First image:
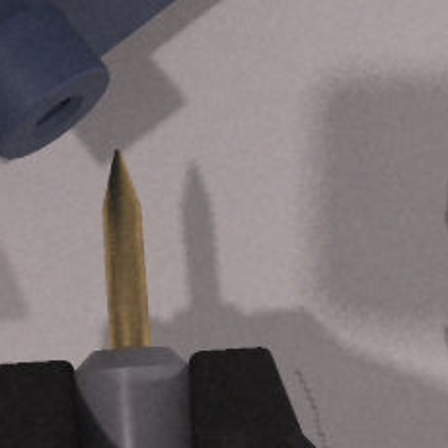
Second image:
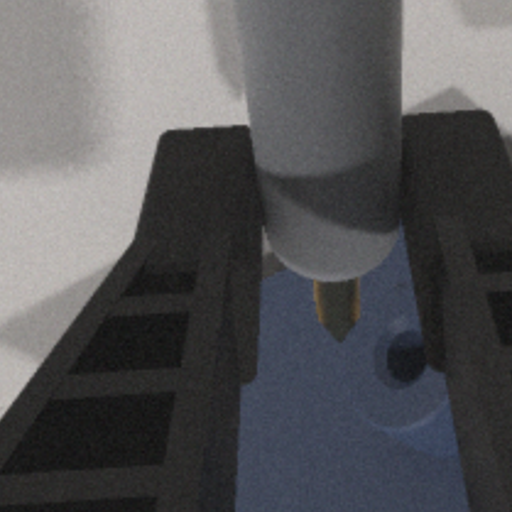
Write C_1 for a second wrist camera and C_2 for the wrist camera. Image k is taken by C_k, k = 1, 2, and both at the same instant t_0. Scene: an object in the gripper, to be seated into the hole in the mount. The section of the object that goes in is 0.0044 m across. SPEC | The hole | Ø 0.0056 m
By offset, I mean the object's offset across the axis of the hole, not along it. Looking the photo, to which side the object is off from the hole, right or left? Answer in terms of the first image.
Right
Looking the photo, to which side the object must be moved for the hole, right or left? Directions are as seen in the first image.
Left
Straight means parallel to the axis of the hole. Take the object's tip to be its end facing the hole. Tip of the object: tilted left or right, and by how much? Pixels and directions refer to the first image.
Right by 34.0°
